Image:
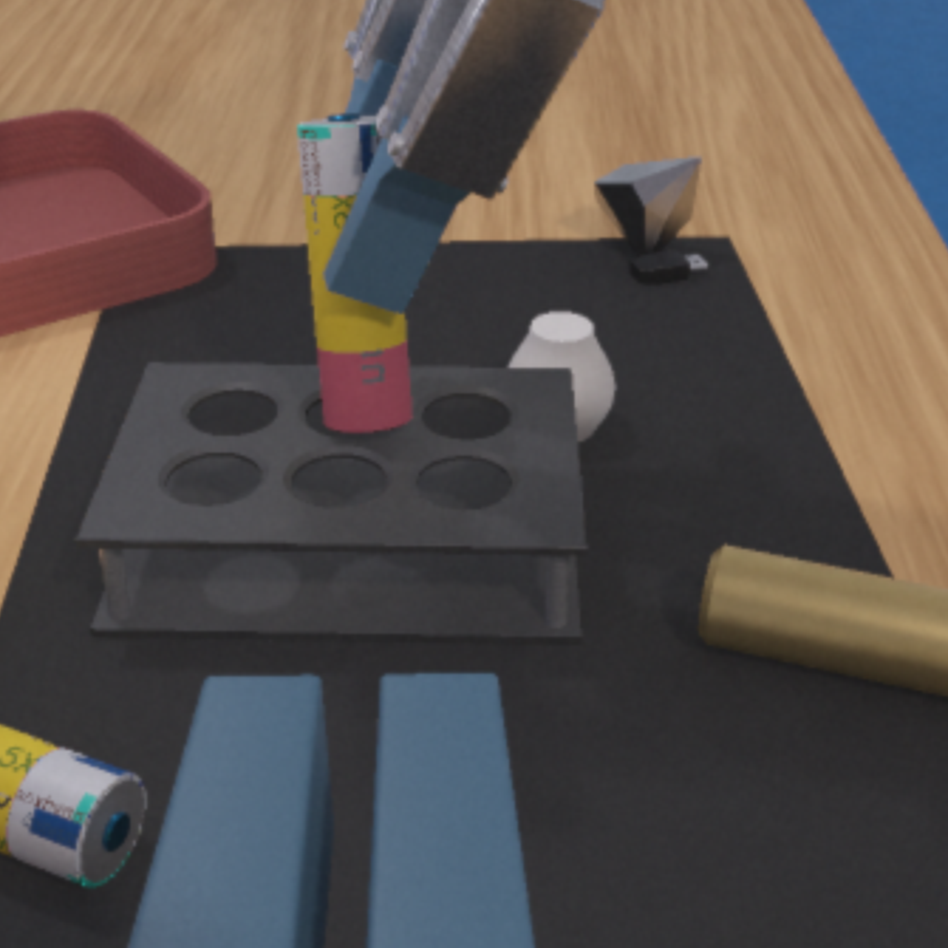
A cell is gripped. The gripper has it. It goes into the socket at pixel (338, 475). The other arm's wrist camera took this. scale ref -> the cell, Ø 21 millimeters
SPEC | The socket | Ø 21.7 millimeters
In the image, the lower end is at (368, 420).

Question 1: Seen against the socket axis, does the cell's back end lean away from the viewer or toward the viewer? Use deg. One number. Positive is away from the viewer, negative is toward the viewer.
+16
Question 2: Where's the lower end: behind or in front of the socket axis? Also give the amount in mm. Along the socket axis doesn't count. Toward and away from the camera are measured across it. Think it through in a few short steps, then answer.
Lower end at (368, 420), socket at (338, 475)
Gap along the axis ≈ 2.9 mm
Pushed straight in, it lands at (368, 430)
Its miss has a component of 43.6 px away from the viewer
Scale that way ≈ 2.36 px/mm
Offset = 43.6 / 2.36 = 18.5 mm
=> 18.5 mm behind
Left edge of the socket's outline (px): (290, 478)
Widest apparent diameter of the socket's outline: 96 px
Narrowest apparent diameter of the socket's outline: 54 px
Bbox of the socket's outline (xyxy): [290, 449, 386, 503]
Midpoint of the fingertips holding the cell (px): (352, 259)
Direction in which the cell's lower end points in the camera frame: [0.06, 0.96, 0.28]
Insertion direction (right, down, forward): [0.00, 0.85, 0.53]
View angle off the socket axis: 56°
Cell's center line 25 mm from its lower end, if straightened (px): (365, 327)
